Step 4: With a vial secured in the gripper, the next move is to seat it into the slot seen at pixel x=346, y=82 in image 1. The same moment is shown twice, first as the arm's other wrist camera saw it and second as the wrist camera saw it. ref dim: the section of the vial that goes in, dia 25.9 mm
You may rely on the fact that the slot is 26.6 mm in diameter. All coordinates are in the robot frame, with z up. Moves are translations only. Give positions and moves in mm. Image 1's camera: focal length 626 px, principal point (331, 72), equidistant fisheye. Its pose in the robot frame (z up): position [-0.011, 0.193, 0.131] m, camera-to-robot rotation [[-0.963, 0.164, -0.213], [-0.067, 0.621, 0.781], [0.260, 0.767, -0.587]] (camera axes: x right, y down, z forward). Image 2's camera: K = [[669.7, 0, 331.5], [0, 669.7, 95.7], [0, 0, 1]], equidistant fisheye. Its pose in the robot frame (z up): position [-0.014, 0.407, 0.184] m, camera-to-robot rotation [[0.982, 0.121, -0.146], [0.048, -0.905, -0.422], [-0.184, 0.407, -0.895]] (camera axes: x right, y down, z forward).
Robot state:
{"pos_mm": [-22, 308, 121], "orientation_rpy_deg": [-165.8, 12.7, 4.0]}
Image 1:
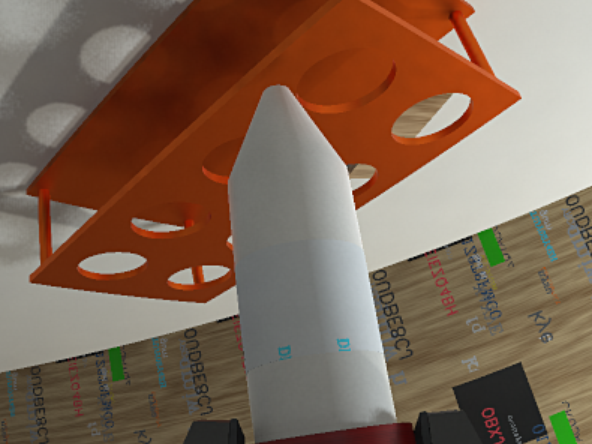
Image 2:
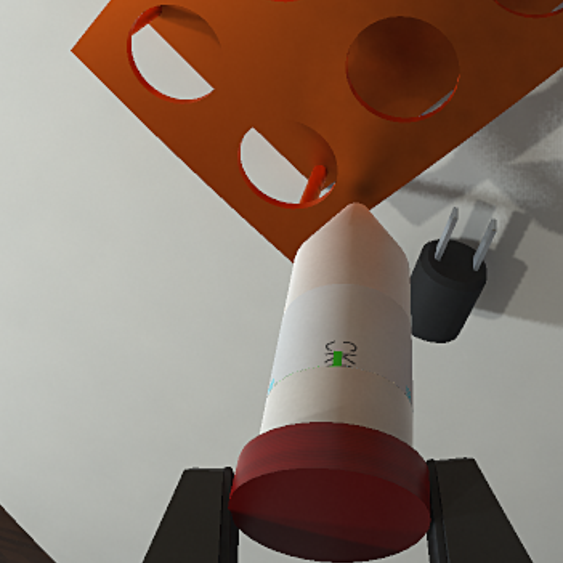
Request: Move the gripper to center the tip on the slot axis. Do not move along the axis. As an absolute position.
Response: [-41, 316, 121]
